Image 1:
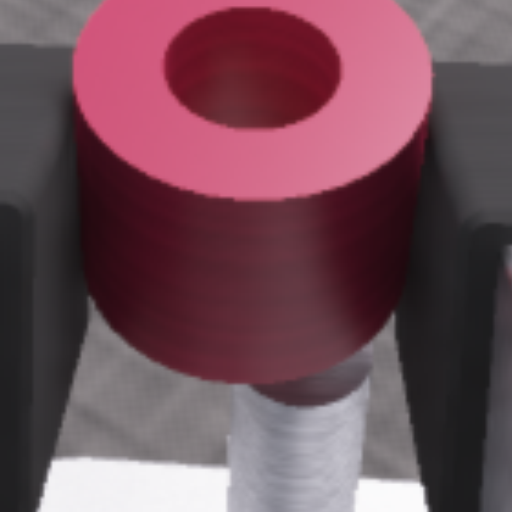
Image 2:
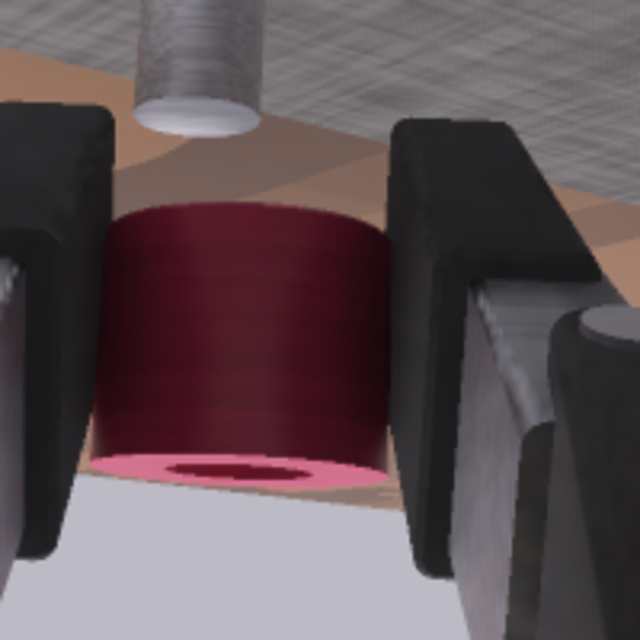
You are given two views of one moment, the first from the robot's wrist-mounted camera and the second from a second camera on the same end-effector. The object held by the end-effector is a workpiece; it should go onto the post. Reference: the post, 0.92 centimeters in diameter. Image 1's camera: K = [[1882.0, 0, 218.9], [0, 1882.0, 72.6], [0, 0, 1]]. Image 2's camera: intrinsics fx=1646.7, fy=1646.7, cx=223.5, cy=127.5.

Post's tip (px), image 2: [196, 117]
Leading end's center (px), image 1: [244, 255]
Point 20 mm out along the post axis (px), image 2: [182, 395]
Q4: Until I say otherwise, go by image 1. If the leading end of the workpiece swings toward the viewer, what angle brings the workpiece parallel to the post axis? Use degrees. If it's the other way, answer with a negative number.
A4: 0
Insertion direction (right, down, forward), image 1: [-0.02, 0.72, 0.69]
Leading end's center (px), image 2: [248, 237]
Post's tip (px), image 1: [303, 349]
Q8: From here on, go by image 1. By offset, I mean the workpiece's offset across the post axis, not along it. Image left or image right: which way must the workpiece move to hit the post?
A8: Image right
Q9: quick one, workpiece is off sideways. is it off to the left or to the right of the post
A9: to the left
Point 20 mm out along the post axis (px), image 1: [319, 136]
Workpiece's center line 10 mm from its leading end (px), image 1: [249, 144]
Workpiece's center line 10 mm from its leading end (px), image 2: [242, 378]
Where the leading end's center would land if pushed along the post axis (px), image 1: [241, 341]
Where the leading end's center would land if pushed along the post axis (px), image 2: [253, 121]
